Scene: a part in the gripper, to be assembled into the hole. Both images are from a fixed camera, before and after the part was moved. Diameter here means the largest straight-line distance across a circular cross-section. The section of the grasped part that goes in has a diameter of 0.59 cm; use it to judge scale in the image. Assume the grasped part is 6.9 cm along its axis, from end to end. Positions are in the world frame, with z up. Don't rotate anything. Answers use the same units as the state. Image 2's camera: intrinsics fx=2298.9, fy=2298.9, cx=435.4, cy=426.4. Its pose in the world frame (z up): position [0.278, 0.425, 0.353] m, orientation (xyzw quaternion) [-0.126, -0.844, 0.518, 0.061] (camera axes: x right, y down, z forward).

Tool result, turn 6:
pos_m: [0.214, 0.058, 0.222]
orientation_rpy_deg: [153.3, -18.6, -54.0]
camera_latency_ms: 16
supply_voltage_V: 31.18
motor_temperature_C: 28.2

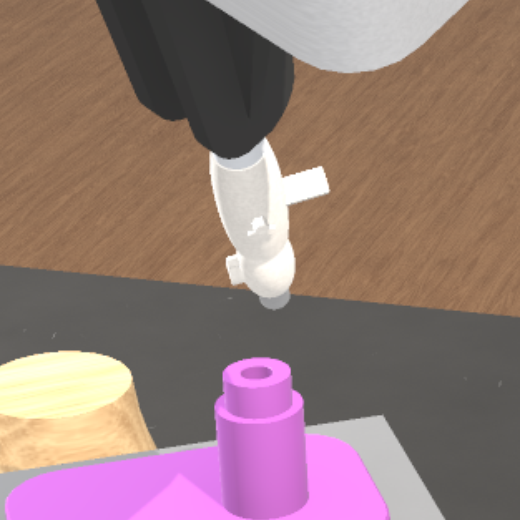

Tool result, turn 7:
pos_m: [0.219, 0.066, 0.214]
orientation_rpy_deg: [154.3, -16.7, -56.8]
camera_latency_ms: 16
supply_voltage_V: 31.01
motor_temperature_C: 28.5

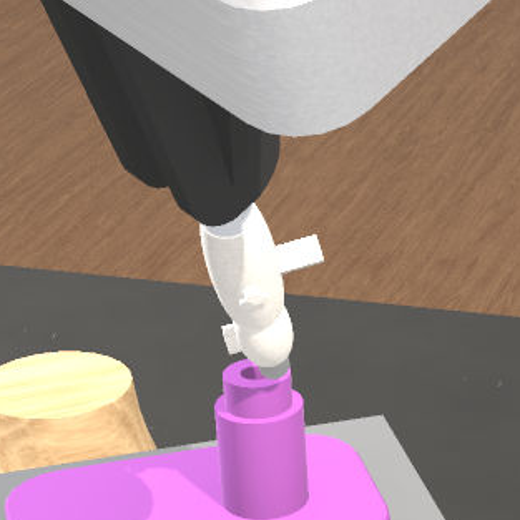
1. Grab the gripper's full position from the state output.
[0.219, 0.066, 0.214]
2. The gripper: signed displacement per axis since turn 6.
[0.005, 0.008, -0.008]
